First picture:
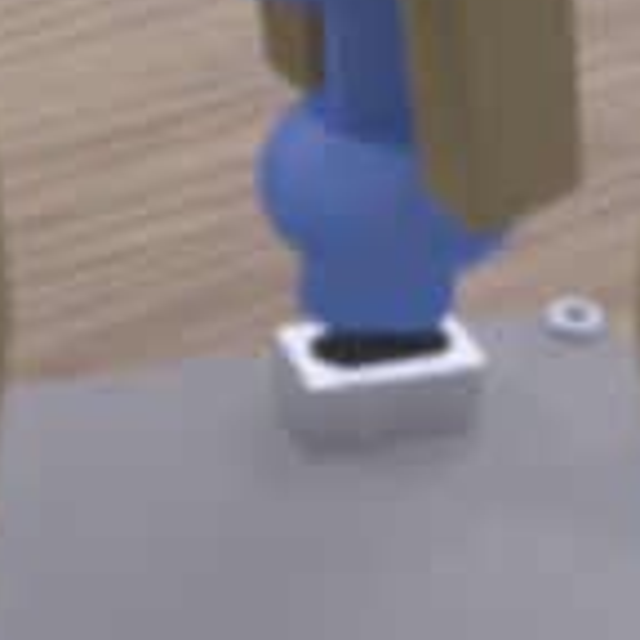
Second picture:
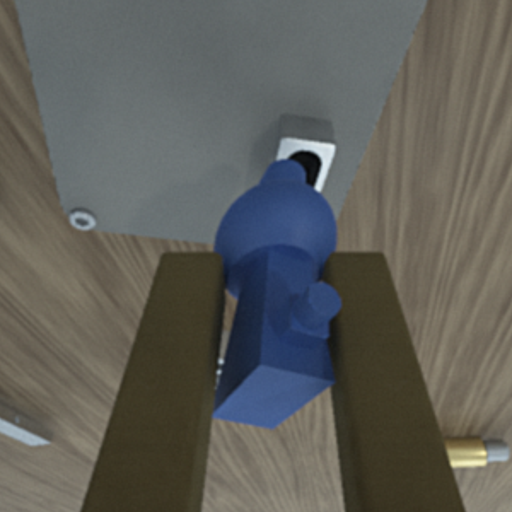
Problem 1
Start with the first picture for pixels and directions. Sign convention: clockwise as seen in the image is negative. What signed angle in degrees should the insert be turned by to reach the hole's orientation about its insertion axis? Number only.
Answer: 13
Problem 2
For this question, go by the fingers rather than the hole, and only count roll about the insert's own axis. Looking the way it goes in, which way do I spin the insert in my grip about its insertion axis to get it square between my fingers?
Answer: Counterclockwise
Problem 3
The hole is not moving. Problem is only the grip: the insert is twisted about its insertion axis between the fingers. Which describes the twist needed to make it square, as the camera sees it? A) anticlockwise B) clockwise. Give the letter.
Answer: A
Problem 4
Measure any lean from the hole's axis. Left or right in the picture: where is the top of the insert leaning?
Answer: Right
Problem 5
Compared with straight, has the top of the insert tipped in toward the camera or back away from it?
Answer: It has tipped 2 degrees in toward the camera.
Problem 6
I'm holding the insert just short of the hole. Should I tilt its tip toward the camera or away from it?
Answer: Toward the camera.
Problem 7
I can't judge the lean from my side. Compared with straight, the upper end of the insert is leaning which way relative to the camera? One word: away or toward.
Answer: toward
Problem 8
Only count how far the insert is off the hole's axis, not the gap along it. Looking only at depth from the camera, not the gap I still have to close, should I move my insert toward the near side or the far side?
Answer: Toward the far side.
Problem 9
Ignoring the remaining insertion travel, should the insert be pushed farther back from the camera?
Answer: Yes.
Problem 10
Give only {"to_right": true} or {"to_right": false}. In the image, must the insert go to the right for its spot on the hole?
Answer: {"to_right": true}
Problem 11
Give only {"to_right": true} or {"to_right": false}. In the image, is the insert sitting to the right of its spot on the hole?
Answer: {"to_right": false}
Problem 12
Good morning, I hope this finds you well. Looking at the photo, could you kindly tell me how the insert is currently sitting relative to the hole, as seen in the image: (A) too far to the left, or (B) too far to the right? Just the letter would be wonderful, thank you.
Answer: A
